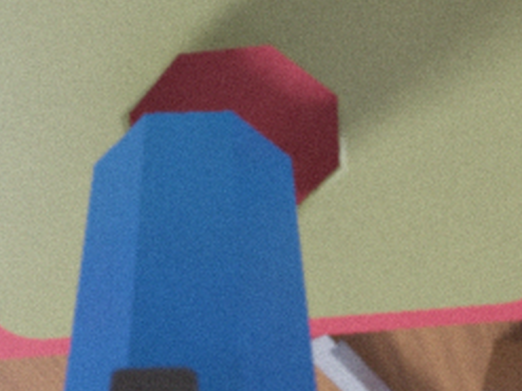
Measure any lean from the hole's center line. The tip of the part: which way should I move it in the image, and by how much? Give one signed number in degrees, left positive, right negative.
-2°

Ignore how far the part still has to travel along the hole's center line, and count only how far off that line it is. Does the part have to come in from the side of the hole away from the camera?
Yes

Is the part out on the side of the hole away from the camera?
Yes

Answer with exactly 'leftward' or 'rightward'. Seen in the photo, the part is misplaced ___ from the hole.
leftward

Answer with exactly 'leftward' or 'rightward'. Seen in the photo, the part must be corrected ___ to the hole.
rightward
